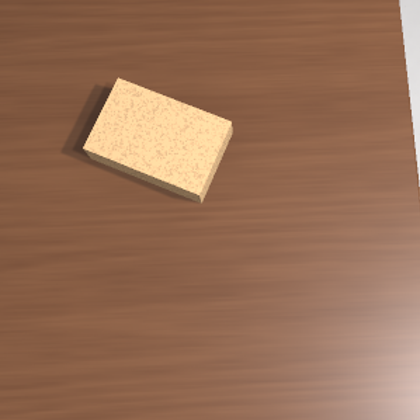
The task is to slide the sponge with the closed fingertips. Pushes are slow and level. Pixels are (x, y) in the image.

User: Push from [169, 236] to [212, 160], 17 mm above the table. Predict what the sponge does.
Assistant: It slides, and turns counterclockwise by about 35° (seen from above).
